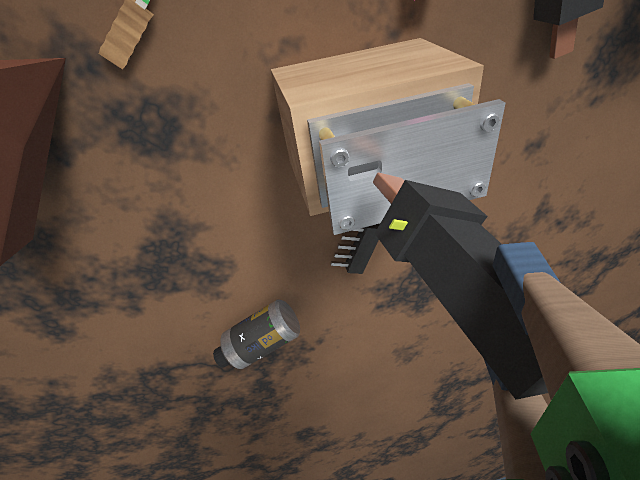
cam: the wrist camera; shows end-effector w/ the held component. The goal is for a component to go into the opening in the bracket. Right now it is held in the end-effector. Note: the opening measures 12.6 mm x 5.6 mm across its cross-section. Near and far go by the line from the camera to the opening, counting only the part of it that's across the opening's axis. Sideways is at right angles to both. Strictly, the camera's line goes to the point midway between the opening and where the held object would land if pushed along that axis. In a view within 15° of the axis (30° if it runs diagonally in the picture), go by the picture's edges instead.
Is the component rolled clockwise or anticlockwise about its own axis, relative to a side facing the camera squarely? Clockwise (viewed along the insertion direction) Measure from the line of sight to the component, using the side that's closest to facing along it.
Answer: anticlockwise

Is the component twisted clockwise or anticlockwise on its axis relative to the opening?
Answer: clockwise

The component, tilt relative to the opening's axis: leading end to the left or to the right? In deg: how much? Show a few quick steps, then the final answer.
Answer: Leading end at (387, 180)
50 mm back along its center line: (484, 284)
If it were straight, that would be at (466, 284)
The difference has a component of 15.0 px to the right
At about 4.39 px/mm, that's 15.0 / 4.39 = 3.4 mm
Its tail end leans asin(3.4 / 50) = 4° that way, so its leading end points to the left
Answer: 4° left

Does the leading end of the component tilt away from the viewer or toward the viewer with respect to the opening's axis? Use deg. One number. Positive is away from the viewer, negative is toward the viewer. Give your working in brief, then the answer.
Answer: If it were straight, the component would be seen about 38° from end-on
It's seen about 43° from end-on
Its tail end leans 43 - 38 = 5° away from the viewer, so its leading end points toward the viewer
Answer: -5

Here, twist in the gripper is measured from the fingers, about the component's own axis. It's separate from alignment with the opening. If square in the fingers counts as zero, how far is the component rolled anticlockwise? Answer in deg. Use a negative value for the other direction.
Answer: -30

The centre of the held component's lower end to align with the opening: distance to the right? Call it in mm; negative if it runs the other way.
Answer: -4.2

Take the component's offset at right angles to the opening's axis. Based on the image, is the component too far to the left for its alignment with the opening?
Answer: No
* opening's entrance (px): (365, 170)
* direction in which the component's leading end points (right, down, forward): [-0.33, -0.62, 0.71]
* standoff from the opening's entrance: 8.9 mm
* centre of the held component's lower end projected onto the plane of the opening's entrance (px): (377, 167)
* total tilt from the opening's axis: 6°
